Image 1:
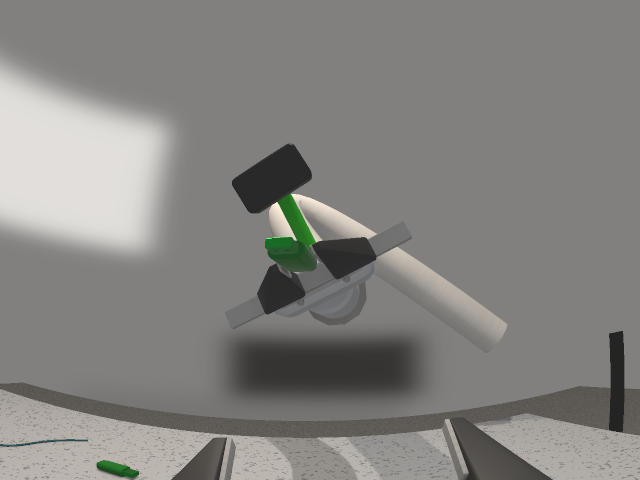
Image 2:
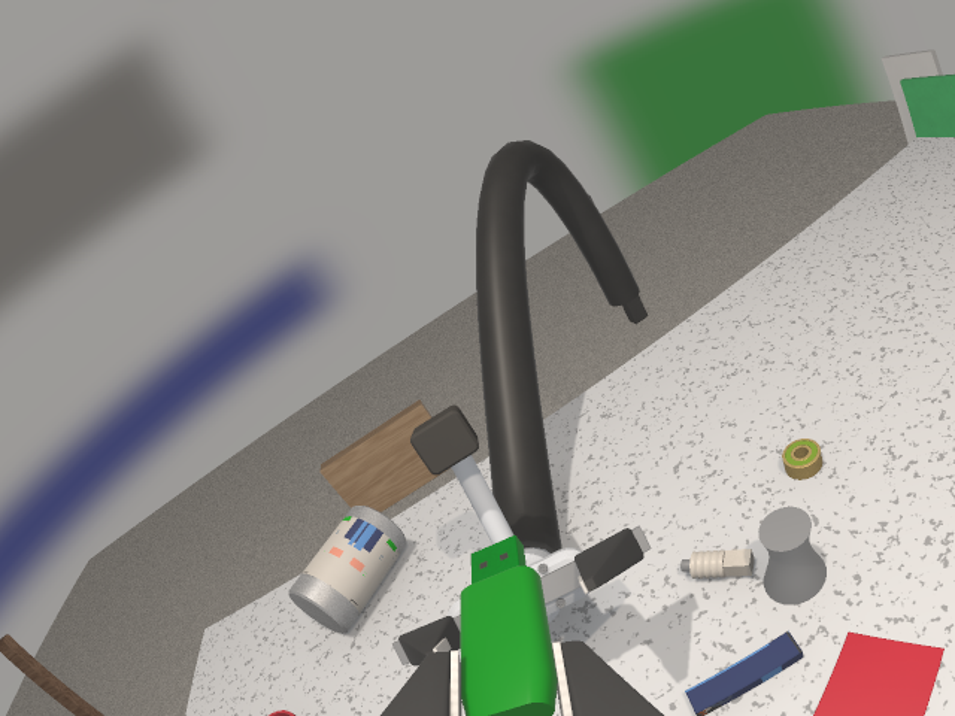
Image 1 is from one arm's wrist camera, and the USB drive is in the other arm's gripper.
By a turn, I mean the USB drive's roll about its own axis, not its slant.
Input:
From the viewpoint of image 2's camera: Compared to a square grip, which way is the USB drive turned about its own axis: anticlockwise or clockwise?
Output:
anticlockwise

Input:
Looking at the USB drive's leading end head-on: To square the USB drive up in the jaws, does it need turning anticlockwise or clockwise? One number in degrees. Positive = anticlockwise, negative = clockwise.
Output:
25

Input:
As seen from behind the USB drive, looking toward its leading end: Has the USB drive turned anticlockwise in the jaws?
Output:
yes
